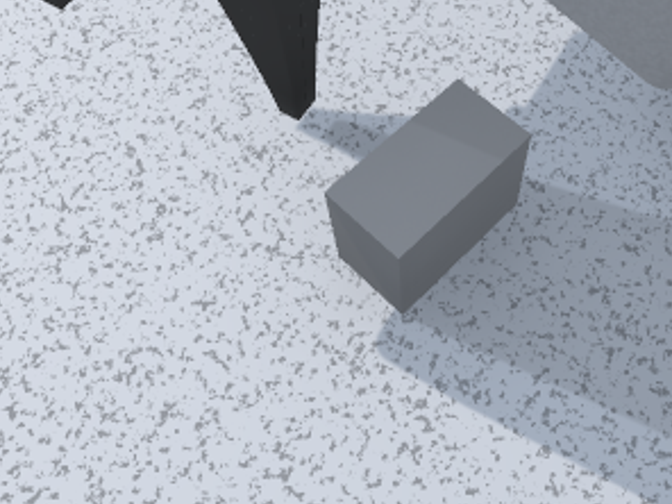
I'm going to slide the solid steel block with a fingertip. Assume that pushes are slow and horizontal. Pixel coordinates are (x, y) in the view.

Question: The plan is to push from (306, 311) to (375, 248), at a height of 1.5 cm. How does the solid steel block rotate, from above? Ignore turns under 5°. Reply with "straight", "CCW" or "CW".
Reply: straight
